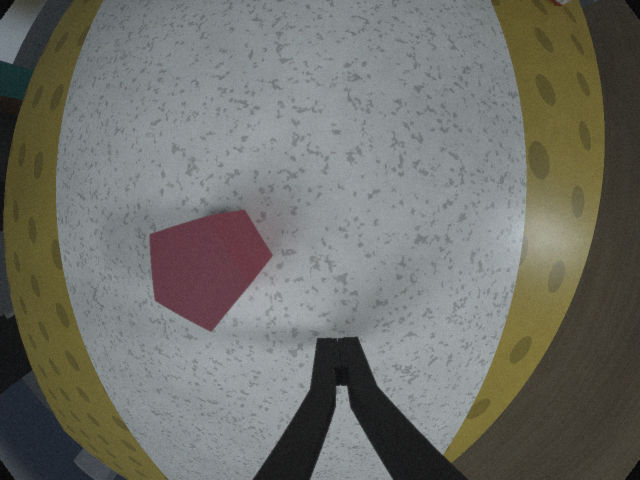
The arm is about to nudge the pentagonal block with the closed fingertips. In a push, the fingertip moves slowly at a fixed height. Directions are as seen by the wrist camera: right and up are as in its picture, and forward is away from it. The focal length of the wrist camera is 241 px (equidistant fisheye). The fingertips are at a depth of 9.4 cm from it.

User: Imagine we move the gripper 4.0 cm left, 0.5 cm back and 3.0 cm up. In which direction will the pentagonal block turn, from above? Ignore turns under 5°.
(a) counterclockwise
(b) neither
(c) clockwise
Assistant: c
